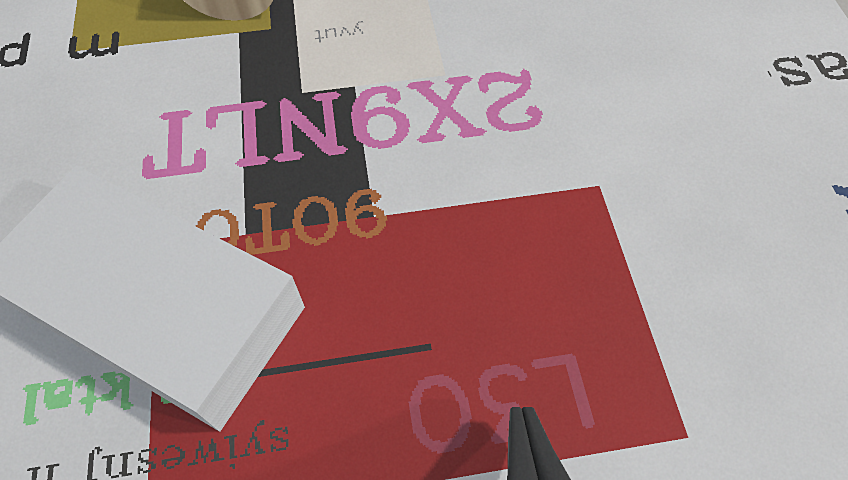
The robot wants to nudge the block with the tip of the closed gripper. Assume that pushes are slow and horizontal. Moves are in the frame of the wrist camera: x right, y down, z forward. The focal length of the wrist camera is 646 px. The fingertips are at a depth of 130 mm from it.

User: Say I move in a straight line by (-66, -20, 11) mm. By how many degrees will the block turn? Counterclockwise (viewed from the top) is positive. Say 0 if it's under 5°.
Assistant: 0

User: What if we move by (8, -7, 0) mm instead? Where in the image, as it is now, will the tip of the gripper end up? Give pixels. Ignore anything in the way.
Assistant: (558, 384)

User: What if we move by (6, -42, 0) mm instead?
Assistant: (548, 210)

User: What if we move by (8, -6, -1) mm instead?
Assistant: (561, 393)

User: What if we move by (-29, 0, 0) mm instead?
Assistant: (376, 421)
